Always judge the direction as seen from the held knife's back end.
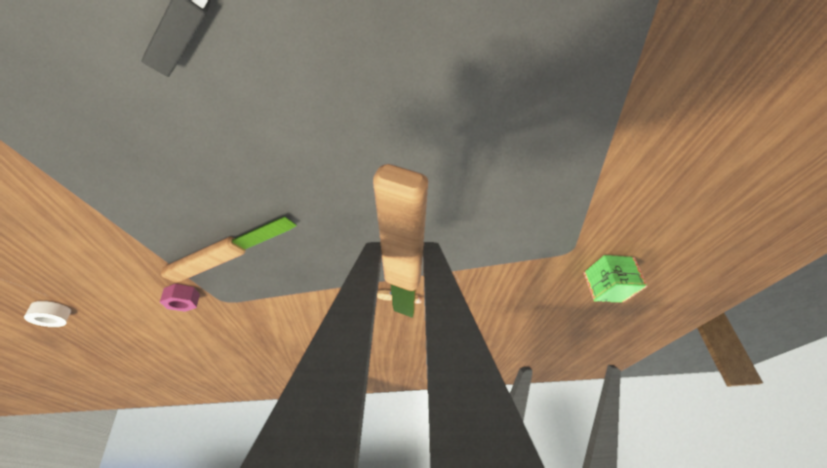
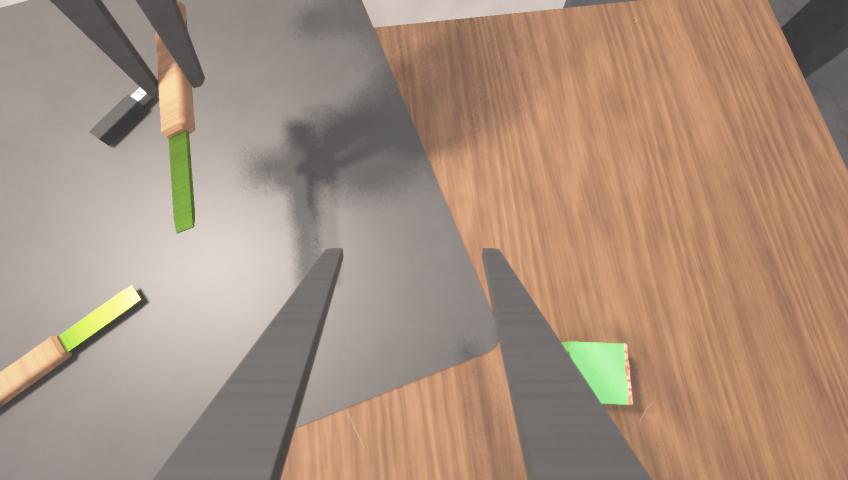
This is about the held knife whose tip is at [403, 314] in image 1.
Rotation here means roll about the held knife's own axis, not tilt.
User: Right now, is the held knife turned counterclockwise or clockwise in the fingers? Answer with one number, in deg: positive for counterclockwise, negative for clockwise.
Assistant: -20
